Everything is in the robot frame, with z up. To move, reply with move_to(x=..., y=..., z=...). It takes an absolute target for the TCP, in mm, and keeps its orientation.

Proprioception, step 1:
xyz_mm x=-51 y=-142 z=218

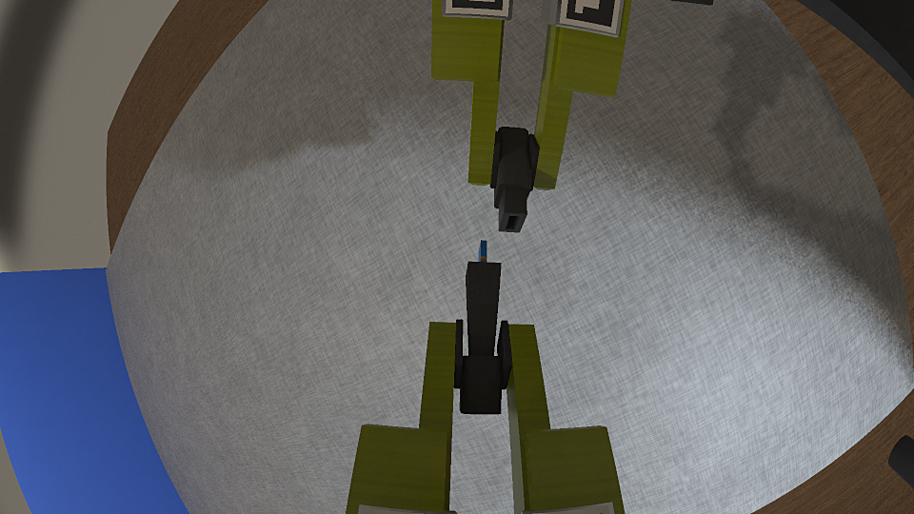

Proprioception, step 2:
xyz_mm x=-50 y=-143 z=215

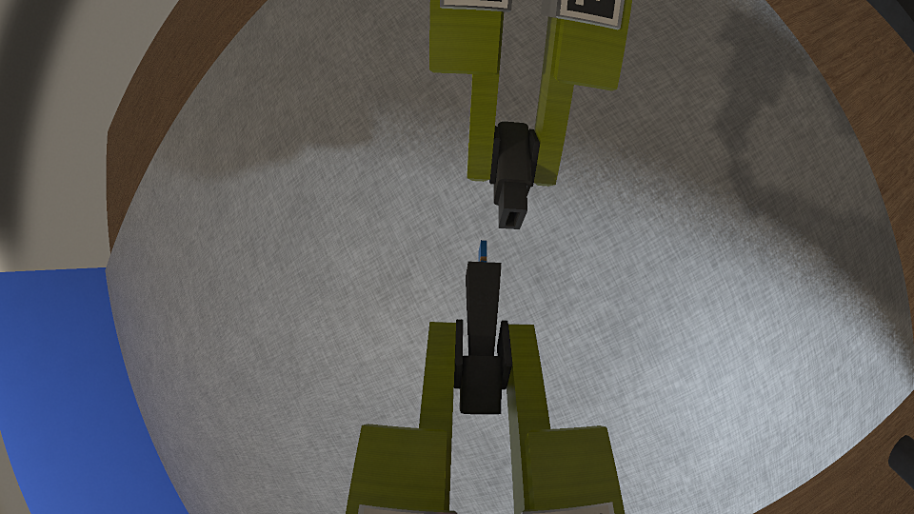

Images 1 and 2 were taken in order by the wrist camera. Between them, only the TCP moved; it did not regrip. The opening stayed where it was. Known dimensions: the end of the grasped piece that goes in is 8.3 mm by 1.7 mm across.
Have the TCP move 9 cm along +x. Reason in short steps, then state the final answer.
Now at x=-50 y=-143 z=215
Move by x=90 y=0 z=0
x: -50 + 90 = 40
y: -143 + 0 = -143
z: 215 + 0 = 215
=> move_to(x=40, y=-143, z=215)
